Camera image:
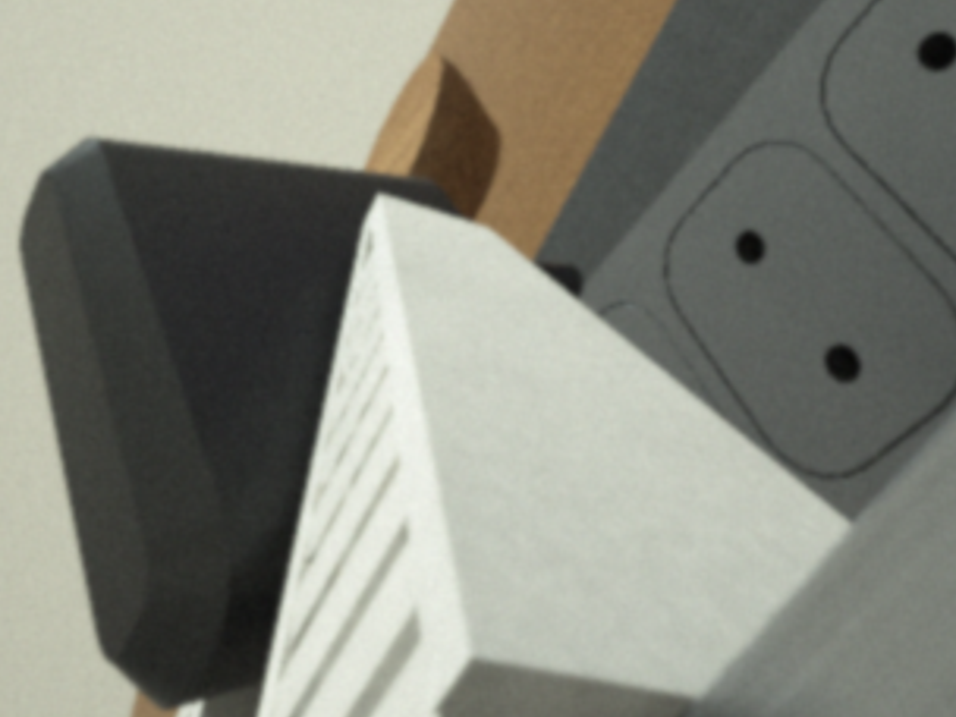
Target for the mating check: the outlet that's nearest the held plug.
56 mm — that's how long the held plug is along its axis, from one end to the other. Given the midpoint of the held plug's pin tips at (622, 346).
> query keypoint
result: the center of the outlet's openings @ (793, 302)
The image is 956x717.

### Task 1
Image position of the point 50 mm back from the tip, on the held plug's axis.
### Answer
(161, 365)
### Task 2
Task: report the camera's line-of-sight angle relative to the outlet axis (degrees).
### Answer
31°
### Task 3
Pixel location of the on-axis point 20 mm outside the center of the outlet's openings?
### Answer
(701, 310)
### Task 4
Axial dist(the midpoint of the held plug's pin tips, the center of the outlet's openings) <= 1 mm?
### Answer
No
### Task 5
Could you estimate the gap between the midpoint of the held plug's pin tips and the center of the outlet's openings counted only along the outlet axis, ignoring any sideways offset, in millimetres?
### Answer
37 mm
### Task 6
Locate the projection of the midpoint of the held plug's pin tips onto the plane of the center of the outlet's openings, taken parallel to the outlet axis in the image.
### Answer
(810, 324)
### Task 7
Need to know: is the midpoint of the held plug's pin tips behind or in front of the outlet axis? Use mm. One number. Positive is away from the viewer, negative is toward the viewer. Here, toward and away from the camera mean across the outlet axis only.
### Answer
-2
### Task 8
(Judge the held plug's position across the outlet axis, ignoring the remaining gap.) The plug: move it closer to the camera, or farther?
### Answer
Farther
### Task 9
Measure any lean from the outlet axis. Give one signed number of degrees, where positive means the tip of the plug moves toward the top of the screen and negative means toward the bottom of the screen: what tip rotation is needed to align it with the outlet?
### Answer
3
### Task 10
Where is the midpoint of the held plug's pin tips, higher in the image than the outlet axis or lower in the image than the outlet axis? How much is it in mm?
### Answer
Lower, 3 mm
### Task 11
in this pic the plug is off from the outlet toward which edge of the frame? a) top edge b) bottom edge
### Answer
b
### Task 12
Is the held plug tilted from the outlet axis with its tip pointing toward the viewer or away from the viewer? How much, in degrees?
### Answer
Away, 3°
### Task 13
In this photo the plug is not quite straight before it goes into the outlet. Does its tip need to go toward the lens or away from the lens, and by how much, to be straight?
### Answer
Toward the lens, 3°
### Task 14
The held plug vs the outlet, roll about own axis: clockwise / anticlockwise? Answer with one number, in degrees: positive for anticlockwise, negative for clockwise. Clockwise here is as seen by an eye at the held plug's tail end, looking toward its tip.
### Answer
8
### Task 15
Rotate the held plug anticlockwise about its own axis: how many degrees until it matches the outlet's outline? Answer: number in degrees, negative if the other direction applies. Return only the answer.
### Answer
-8
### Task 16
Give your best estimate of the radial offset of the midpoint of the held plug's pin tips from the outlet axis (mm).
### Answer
4 mm
